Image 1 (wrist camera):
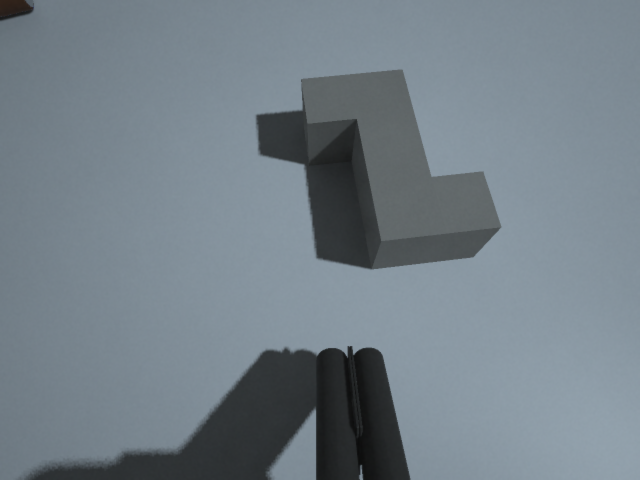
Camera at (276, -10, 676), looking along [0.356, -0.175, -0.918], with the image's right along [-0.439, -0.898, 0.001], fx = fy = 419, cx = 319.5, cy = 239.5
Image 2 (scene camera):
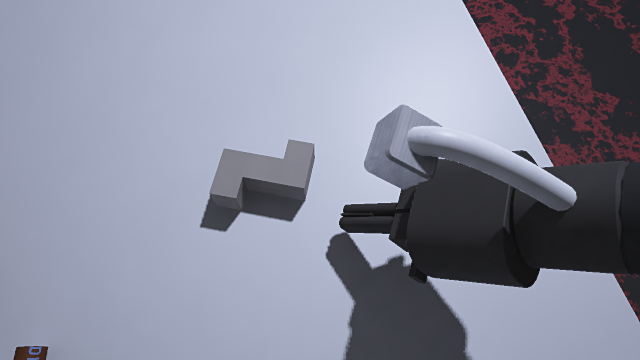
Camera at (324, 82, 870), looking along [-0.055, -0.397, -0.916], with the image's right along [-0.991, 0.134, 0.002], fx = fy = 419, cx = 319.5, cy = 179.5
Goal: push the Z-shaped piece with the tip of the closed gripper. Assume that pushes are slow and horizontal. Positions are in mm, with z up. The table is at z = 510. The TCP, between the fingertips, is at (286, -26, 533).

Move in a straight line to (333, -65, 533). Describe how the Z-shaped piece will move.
It slides along with almost no turn.
